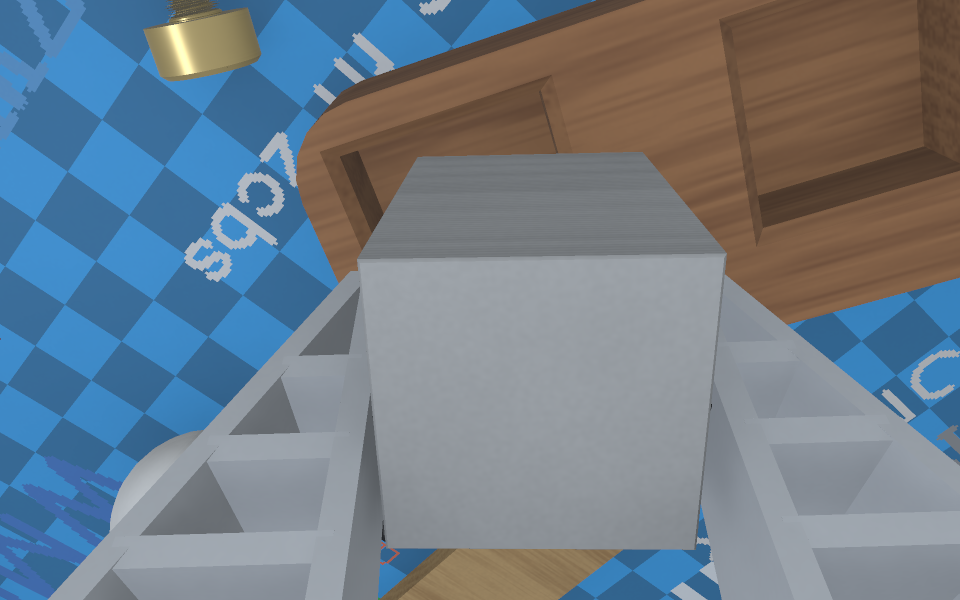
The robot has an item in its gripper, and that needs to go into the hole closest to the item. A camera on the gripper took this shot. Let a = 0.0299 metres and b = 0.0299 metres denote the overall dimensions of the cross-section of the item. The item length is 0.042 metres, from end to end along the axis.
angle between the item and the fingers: 23.0 degrees
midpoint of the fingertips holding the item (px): (527, 291)

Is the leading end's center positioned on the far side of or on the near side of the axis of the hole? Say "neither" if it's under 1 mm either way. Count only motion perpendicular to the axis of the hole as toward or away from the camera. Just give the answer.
far side

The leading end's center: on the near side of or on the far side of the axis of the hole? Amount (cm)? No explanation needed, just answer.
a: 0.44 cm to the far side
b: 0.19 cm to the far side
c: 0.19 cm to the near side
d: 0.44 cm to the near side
b
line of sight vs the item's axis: 19.3 degrees
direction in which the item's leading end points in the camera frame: [0.04, -0.39, 0.92]

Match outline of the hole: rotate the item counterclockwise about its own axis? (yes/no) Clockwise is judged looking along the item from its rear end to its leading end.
yes

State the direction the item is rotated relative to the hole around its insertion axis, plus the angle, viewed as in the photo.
clockwise, 16.1°
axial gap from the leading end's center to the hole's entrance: 1.13 cm
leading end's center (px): (529, 259)

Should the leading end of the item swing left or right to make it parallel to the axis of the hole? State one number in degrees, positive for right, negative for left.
-2.5

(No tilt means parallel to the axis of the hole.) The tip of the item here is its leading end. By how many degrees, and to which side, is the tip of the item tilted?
2.5° to the right
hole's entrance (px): (471, 224)
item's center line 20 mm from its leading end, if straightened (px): (541, 327)
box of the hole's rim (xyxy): [337, 93, 594, 336]
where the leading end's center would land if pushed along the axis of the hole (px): (524, 230)

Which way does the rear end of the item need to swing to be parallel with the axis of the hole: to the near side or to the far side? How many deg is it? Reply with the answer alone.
4.5 degrees to the far side

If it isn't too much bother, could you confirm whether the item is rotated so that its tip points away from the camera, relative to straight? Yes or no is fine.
Yes
